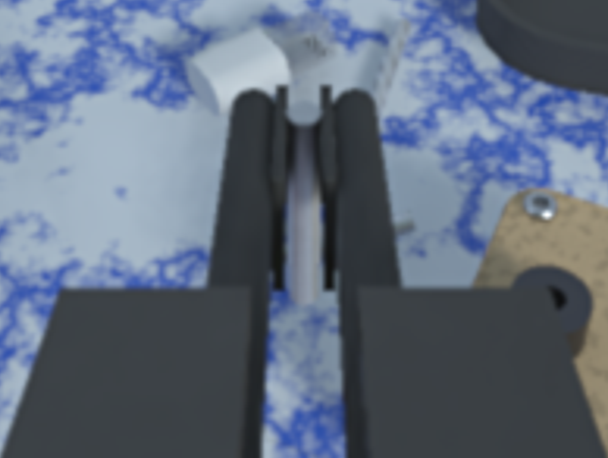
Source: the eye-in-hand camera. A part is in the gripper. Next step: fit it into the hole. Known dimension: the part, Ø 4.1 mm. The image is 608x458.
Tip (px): (303, 293)
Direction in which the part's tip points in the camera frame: [0.00, 0.78, 0.63]
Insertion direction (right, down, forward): [0.02, 0.78, 0.63]
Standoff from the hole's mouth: 2 mm
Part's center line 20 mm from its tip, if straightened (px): (301, 198)
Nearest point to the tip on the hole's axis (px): (553, 289)
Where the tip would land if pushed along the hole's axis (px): (304, 301)

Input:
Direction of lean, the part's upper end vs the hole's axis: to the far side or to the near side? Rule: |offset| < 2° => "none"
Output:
none

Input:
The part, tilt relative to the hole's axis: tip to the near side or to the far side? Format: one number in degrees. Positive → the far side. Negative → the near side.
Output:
0

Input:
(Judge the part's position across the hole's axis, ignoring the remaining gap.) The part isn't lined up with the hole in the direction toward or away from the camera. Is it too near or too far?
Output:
Too near

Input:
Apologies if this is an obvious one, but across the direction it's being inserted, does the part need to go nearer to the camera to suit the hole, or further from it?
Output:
further
